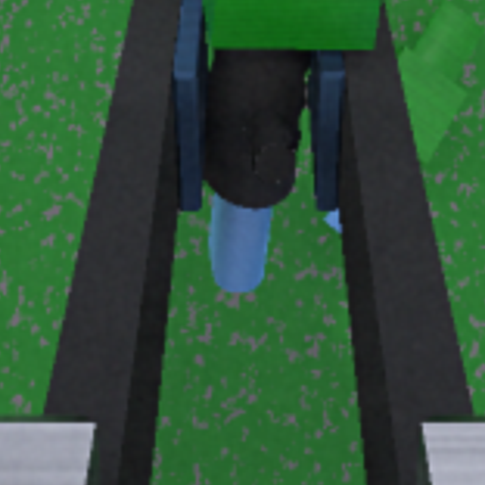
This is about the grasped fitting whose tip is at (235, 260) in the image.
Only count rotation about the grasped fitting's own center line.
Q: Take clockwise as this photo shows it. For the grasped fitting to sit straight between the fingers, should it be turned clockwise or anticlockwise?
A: clockwise
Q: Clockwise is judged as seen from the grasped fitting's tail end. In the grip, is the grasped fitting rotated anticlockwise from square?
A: yes
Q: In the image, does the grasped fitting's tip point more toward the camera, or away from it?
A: away
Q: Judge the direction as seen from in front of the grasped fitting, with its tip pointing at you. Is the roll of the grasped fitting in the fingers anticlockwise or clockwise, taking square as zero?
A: clockwise
